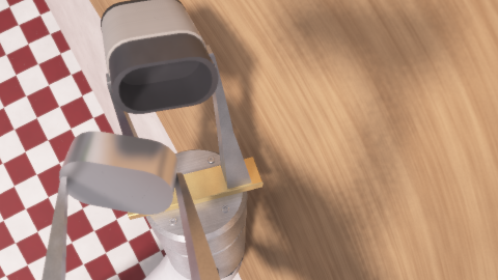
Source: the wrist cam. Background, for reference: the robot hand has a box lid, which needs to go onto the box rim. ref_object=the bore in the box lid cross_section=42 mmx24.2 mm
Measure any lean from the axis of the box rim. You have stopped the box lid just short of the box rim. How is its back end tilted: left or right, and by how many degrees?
Left, 17.1°
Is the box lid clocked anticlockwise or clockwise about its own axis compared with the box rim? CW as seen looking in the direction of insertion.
Clockwise
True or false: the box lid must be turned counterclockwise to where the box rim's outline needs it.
True
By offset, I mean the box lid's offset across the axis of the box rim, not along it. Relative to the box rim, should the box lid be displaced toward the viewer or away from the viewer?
Toward the viewer
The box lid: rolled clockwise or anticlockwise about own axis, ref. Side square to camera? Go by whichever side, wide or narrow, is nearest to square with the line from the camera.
Anticlockwise
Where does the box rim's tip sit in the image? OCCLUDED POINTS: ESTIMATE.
[166, 86]
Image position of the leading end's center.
[123, 158]
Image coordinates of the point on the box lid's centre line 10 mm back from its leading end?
[118, 176]
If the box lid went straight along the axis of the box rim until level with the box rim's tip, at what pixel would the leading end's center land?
[121, 143]
